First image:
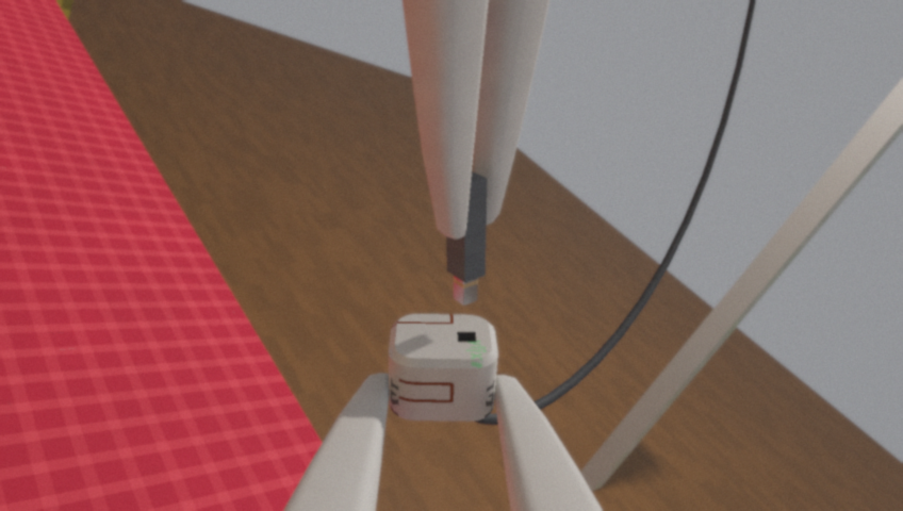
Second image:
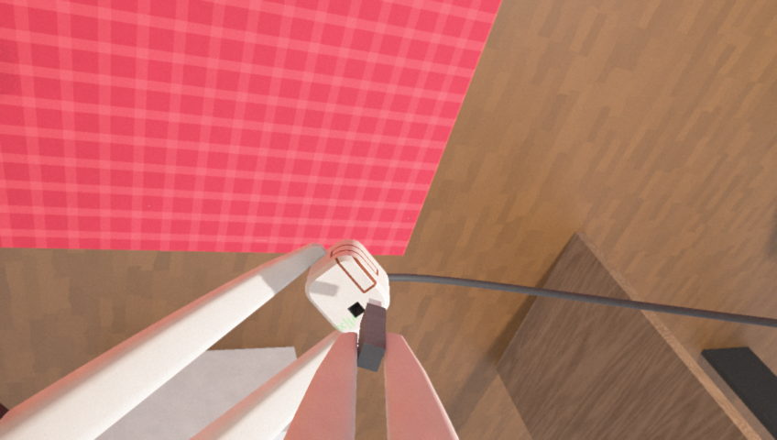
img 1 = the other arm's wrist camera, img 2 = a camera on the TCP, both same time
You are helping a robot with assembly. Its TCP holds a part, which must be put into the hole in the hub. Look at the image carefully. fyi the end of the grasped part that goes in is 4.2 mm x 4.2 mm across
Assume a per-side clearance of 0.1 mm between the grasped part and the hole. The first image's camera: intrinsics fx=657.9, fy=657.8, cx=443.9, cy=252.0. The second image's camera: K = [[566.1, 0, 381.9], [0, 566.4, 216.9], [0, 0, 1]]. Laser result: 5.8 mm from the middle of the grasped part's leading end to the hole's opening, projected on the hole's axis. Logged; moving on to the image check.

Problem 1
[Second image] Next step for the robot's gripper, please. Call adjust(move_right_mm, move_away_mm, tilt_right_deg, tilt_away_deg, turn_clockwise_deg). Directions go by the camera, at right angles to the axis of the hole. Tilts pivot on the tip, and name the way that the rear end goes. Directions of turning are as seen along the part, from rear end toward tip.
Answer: adjust(-5.3, 4.8, 1, 2, 34)

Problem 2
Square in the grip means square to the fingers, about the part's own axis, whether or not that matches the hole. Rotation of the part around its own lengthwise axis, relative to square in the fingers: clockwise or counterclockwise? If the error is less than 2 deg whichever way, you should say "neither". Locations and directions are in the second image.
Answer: clockwise
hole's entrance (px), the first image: (466, 336)
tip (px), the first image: (465, 299)
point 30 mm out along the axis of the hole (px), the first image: (472, 216)
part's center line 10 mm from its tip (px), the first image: (465, 261)
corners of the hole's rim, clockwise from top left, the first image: (456, 331), (475, 331), (476, 342), (457, 342)
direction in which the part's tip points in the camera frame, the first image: [0.01, 0.90, 0.44]
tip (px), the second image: (373, 305)
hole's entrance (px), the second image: (356, 309)
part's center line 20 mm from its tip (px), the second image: (371, 337)
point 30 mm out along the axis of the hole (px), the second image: (353, 362)
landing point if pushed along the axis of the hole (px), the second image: (373, 296)
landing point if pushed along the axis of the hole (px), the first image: (464, 320)

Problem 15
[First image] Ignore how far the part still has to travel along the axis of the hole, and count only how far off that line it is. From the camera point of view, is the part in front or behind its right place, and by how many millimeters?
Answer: Behind, 7.1 mm

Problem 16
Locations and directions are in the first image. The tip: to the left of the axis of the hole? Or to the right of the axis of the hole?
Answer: left

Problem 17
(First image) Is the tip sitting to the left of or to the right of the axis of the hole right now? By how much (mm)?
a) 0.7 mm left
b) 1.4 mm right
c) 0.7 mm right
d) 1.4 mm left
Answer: a
